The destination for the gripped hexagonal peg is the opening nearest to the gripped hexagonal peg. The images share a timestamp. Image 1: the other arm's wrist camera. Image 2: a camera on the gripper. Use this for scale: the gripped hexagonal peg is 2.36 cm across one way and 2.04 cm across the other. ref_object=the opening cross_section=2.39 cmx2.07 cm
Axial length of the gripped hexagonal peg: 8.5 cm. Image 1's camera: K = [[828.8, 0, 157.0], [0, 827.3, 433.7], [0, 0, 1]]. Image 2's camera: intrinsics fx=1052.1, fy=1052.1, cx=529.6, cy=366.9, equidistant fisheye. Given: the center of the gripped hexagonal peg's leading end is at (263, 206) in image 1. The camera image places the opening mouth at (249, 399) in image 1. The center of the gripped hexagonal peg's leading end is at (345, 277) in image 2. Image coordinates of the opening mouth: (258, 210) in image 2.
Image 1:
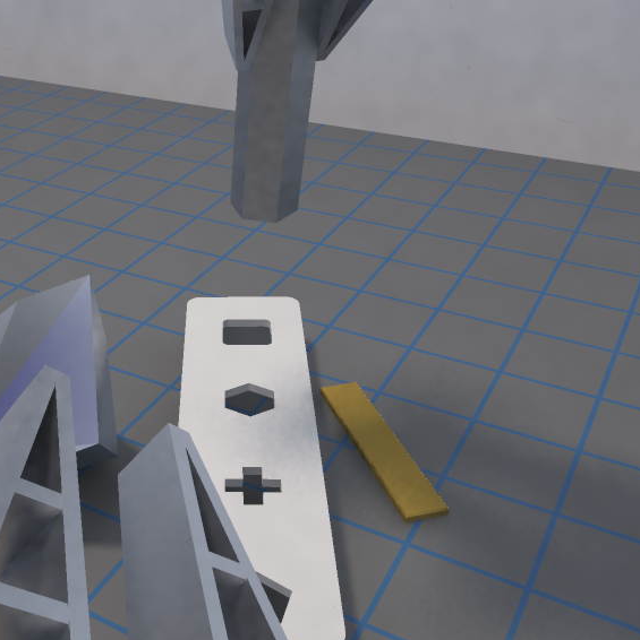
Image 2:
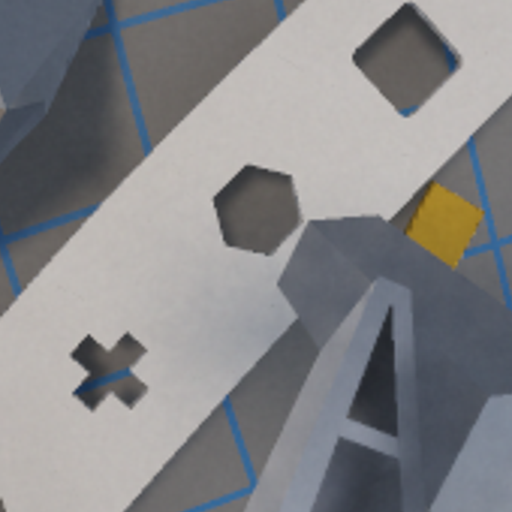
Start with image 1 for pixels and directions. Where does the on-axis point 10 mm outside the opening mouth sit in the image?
(250, 379)

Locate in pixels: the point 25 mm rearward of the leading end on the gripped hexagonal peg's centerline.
(269, 137)

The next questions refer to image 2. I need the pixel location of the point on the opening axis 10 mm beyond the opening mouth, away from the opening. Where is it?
(266, 213)

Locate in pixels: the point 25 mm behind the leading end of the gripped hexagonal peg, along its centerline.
(383, 317)

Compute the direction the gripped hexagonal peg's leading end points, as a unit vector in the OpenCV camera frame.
[-0.38, -0.31, 0.87]

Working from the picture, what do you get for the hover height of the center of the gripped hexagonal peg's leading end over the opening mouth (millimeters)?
86.8

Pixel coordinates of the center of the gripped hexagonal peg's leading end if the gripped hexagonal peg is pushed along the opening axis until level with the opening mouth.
(251, 231)

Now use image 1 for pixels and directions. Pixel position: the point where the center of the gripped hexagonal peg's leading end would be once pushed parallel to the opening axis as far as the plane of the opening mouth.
(255, 406)

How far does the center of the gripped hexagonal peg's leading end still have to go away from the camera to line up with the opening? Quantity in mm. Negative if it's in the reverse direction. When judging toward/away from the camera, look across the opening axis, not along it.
4.9

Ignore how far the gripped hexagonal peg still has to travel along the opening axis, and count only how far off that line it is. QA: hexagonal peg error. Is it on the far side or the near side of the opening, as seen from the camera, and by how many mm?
Near side, 4.9 mm

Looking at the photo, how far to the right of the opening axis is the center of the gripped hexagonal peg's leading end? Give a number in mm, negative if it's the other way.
2.6

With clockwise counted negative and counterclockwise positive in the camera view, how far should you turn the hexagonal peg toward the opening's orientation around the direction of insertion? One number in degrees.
-19°

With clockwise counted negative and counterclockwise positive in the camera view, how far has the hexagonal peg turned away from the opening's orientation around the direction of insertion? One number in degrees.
+19°

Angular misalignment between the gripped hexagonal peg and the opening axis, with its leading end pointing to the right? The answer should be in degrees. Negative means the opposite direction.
-3

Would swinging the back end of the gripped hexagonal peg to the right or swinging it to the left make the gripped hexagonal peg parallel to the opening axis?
left

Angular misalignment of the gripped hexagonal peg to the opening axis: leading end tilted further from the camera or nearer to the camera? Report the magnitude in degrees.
6 degrees further

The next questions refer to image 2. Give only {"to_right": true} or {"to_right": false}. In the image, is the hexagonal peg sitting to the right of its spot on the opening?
{"to_right": false}

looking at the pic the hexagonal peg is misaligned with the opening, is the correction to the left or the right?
to the right
